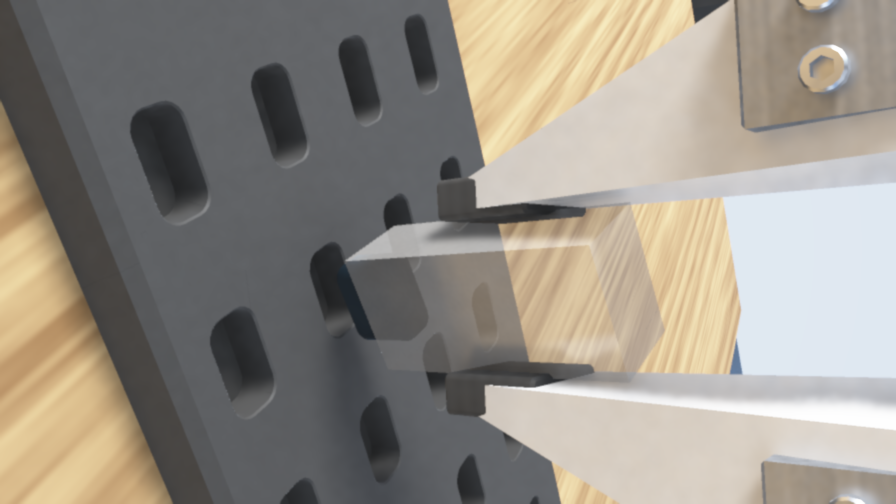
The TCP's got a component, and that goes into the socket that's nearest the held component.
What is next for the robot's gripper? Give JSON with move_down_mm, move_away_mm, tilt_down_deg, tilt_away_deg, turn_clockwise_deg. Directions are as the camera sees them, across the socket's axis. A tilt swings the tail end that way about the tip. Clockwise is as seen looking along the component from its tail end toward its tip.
{"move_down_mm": -1.4, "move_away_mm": -0.4, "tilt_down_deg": 1, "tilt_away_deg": 10, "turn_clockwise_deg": 2}
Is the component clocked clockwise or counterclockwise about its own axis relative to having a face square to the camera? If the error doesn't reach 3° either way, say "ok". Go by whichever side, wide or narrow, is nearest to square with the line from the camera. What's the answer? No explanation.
counterclockwise
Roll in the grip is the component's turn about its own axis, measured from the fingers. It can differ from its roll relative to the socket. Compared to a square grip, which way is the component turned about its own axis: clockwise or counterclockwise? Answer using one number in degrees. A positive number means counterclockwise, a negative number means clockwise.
+26
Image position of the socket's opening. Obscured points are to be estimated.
(335, 290)
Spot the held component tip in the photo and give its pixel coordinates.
(361, 297)
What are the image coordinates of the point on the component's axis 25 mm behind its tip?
(472, 294)
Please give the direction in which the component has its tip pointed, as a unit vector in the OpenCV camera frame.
[-0.78, 0.06, 0.63]
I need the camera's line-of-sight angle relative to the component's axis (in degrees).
44
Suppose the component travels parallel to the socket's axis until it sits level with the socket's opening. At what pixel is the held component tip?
(337, 297)
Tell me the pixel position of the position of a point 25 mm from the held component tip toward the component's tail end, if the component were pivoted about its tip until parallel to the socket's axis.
(486, 296)
